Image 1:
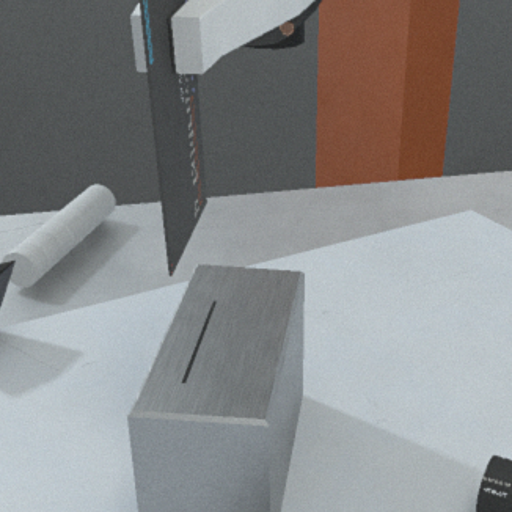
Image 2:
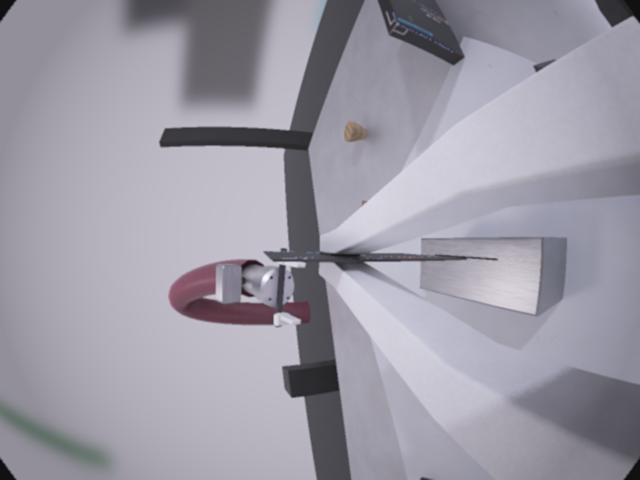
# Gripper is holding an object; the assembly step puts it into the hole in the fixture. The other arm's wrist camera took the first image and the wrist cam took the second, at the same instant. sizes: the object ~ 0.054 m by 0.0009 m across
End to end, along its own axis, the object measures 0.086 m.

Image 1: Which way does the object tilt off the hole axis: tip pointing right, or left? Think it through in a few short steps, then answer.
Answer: Tip at x=189, y=237
30 mm back along its center line: x=180, y=135
If it were straight, that would be at x=183, y=135
The difference has a component of 3.2 px left
At about 3.64 px/mm, that's 3.2 / 3.64 = 0.9 mm
Its rear end leans asin(0.9 / 30) = 2° that way, so its tip points right
Answer: Right
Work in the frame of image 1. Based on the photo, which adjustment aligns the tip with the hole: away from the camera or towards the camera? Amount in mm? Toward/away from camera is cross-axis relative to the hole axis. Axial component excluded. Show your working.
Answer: Image 1: tip at x=189, y=237, hole at x=200, y=339
Image 2: tip at x=429, y=256, hole at x=463, y=257
Let g be the gap along the axis, d the offset away from image 1's camera, and s the offset to the right in image 1
s ≈ -1.4 mm
In image 1 it looks 30.1 mm out along the axis: 0.88 g + 0.48 d = 30.1
In image 2 it looks 18.7 mm out along the axis: 0.63 g - 0.77 d - 0.09 s = 18.7
Solving: g = 32.7 mm, d = 2.7 mm
Answer: Towards, 2.7 mm
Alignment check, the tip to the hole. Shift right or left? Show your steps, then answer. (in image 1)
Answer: Tip at x=189, y=237, hole at x=200, y=339
Gap along the axis ≈ 32.8 mm
Pushed straight in, it lands at x=195, y=335
Its miss has a component of 4.6 px left
Scale that way ≈ 3.2 px/mm
Offset = 4.6 / 3.2 = 1.4 mm
Answer: Right
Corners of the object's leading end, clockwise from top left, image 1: x=203, y=204, x=206, y=204, x=173, y=274, x=170, y=274
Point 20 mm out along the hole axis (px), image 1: x=197, y=280
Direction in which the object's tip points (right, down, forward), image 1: [-0.02, 0.80, 0.60]
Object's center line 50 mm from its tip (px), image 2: x=347, y=256
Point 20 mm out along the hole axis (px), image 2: x=442, y=258
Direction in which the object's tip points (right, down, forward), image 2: [0.96, 0.03, 0.28]
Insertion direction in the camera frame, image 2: [0.96, 0.00, 0.29]
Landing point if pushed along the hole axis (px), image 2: x=465, y=254
